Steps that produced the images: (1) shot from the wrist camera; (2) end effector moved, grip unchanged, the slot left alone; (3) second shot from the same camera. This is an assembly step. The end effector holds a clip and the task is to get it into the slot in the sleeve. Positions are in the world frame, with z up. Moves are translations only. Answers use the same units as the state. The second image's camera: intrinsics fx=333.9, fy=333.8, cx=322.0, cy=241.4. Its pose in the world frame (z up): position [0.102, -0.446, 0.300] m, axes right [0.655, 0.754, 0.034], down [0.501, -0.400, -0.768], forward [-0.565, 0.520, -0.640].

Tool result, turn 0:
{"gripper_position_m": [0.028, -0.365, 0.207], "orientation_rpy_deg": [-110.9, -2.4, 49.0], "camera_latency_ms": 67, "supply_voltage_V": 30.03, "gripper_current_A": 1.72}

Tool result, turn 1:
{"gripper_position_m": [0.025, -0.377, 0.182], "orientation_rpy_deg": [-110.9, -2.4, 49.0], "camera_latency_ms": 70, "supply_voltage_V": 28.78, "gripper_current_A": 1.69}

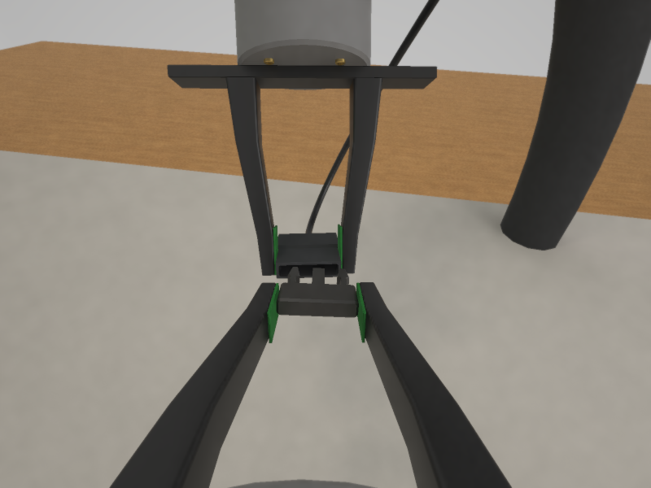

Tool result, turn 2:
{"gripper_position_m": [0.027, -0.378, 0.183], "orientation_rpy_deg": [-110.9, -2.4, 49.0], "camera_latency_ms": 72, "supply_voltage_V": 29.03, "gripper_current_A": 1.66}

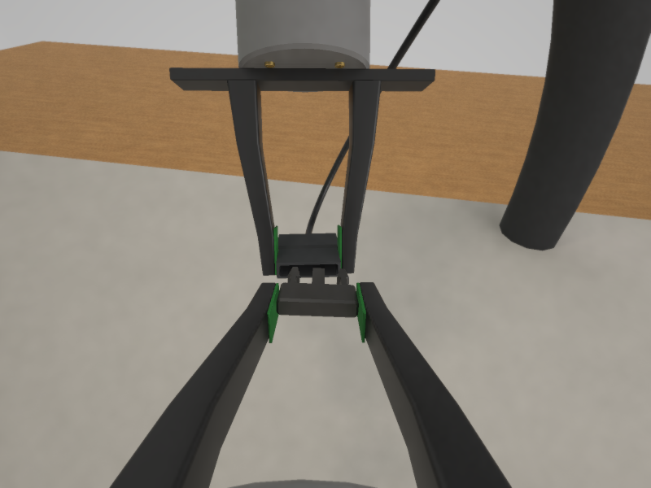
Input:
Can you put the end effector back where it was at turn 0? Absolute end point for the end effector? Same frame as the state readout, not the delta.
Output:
[0.028, -0.365, 0.207]
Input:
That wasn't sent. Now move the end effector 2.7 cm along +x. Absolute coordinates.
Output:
[0.054, -0.378, 0.183]
